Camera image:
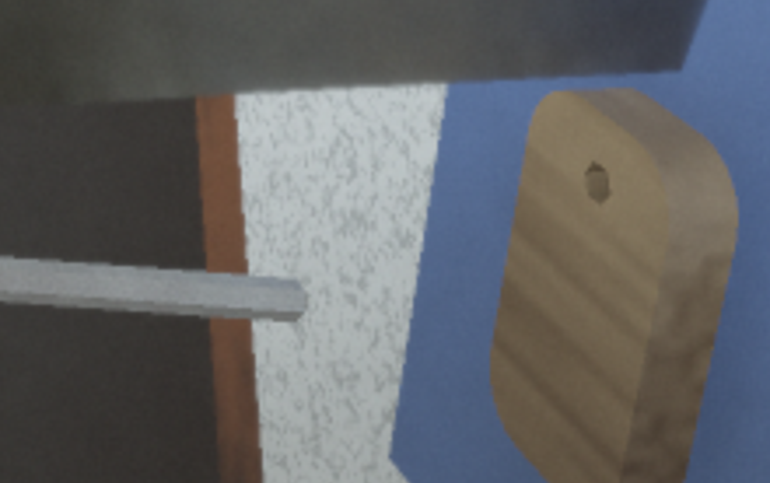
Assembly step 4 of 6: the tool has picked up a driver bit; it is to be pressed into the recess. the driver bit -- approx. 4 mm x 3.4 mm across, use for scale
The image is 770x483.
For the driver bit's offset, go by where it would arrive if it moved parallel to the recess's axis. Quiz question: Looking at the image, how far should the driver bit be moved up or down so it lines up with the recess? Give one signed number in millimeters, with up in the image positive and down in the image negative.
+9.4 mm
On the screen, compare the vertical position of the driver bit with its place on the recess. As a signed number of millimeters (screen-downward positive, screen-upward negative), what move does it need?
-9.4 mm
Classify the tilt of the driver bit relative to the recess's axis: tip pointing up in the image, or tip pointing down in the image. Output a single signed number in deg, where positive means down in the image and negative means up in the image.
7
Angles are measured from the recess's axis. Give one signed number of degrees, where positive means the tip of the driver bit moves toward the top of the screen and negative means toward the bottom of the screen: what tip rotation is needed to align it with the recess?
7
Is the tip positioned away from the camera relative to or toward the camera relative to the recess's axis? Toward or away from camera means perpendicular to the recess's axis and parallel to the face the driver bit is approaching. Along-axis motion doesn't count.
toward
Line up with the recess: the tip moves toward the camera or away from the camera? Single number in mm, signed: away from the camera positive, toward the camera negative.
4.0
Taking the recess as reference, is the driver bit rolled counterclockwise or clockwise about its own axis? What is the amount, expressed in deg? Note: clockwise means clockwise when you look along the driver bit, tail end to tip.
Hard to tell from this view: somewhere between 17 deg clockwise and 16 deg counterclockwise. A closer look or another angle would help.
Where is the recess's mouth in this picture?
[597, 183]
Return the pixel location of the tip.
[299, 300]
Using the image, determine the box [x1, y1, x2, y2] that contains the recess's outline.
[584, 162, 610, 204]
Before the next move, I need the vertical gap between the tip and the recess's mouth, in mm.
32.8
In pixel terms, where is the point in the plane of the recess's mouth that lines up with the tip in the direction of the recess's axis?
[640, 283]
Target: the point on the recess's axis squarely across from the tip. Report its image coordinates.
[267, 199]
